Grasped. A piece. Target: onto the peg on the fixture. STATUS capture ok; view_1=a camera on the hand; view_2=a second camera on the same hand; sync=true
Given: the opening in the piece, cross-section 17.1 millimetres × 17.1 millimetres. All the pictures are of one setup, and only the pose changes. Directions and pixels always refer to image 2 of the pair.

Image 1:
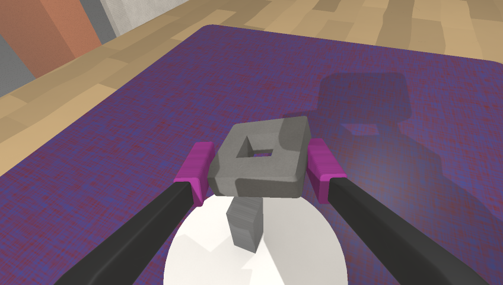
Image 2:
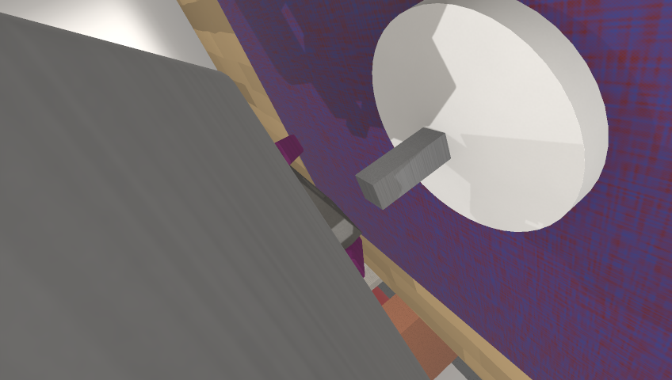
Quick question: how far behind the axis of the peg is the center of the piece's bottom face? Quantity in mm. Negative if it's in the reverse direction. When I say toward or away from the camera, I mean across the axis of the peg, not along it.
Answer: 10.1
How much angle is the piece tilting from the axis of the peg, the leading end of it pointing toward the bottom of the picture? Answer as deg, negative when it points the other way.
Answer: -12.8
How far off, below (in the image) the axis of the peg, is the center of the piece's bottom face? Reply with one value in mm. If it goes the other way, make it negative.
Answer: -13.7
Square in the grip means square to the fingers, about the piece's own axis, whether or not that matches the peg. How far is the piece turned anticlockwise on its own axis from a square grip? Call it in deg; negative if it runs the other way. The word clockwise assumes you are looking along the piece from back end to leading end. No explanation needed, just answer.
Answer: -17.1
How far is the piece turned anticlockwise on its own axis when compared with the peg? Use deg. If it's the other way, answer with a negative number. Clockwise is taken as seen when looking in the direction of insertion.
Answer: 6.2
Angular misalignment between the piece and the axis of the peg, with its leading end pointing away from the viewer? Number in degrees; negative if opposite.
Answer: -14.9
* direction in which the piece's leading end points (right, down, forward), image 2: [0.67, -0.75, -0.02]

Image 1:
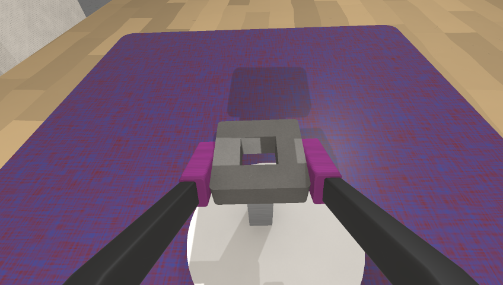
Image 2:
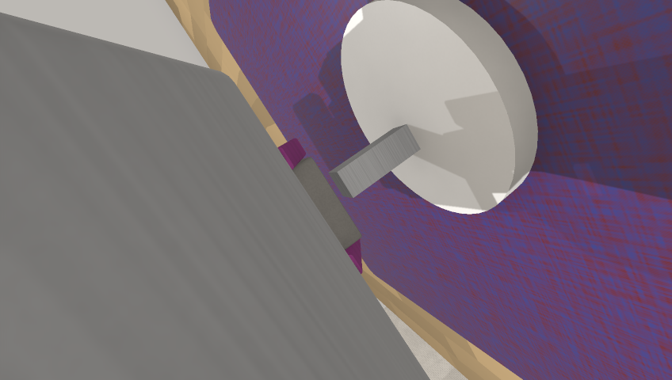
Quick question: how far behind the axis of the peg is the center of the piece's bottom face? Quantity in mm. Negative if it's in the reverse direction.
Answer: 0.0
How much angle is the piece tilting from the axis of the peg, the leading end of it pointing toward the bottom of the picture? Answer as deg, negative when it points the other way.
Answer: 0.0
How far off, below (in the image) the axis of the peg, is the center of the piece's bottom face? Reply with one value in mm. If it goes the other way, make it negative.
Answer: 0.0
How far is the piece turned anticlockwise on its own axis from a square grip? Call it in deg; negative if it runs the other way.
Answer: 0.0
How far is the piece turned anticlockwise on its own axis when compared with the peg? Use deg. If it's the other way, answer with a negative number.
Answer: 0.0
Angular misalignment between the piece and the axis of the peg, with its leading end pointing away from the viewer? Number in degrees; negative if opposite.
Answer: 0.0
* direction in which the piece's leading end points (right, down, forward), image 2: [0.79, -0.56, 0.24]

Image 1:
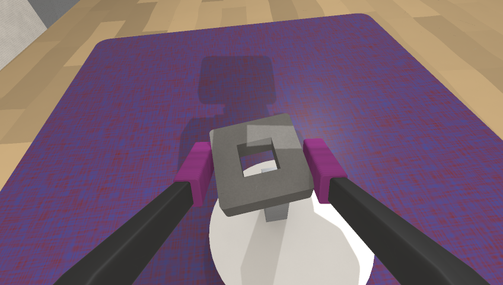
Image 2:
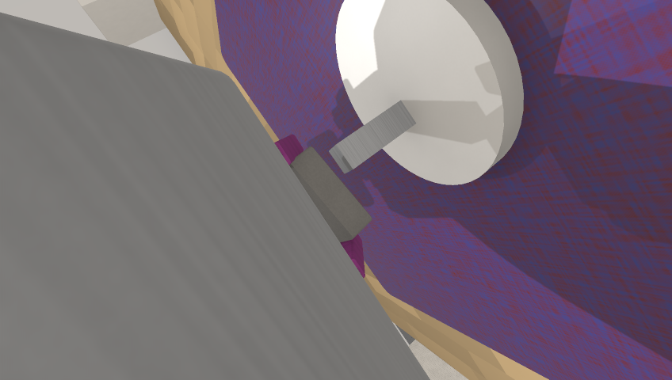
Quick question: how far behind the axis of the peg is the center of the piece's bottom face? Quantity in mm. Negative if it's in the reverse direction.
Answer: -2.5
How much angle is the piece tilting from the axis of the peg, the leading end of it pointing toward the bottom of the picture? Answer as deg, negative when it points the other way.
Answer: -4.0
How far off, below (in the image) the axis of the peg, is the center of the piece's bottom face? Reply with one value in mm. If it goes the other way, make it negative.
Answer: 9.6
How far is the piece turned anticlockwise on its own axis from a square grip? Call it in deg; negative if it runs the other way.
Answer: 11.2
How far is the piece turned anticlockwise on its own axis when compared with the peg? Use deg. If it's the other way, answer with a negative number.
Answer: 3.3
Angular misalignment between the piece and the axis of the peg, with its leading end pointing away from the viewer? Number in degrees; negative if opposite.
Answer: 8.7
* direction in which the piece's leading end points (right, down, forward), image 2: [0.69, -0.60, 0.41]

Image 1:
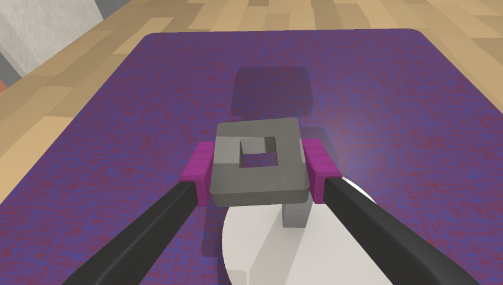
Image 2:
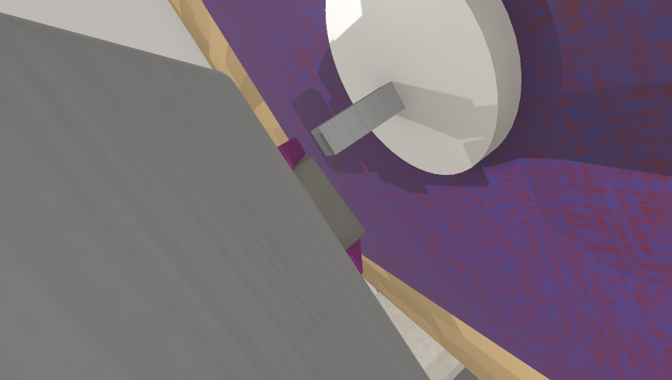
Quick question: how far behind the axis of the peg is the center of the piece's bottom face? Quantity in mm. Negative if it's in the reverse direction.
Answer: 3.1
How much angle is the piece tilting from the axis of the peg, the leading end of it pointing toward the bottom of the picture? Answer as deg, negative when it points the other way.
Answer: -3.6
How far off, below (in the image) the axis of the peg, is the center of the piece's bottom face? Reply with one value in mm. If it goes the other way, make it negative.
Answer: 21.2
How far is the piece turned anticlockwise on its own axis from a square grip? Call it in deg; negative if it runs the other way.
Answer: 0.1
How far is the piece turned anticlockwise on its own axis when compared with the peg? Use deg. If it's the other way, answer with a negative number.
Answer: 2.2
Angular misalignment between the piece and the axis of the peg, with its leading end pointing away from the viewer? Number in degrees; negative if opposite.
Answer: 2.4
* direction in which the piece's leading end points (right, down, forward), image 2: [0.75, -0.61, 0.27]
